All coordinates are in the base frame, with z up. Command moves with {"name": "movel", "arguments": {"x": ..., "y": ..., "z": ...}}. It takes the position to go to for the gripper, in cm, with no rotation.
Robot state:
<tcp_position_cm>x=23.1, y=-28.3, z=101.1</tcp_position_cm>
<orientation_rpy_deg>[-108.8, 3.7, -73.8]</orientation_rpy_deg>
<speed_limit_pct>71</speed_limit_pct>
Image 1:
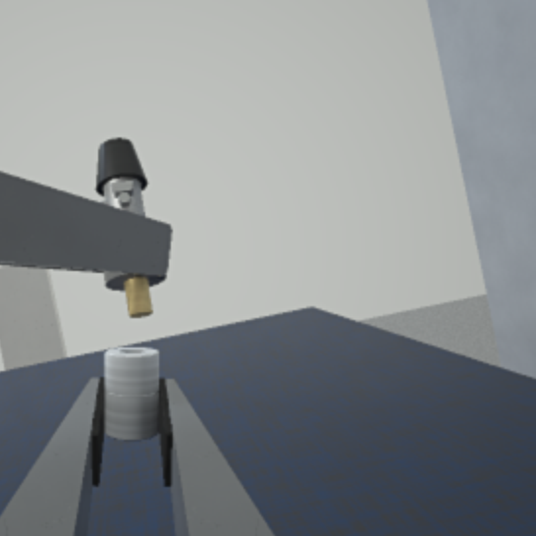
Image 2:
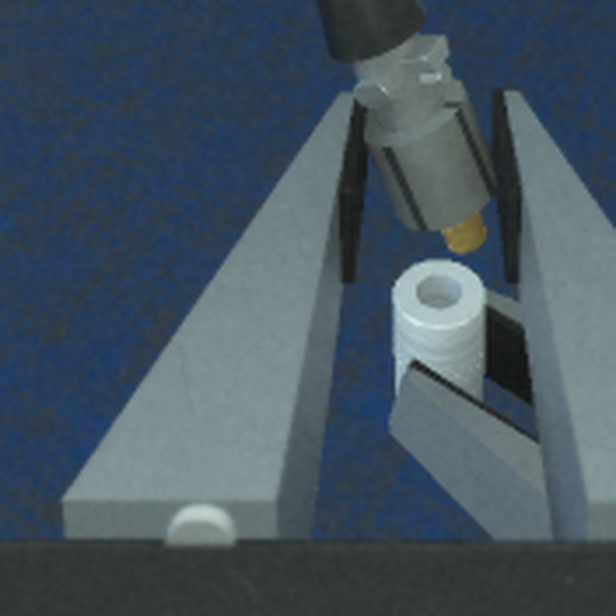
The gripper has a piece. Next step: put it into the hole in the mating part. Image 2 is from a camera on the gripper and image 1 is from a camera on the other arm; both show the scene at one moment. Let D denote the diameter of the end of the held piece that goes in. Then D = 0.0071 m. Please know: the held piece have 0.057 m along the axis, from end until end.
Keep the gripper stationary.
{"name": "movel", "arguments": {"x": 23.1, "y": -28.3, "z": 101.1}}
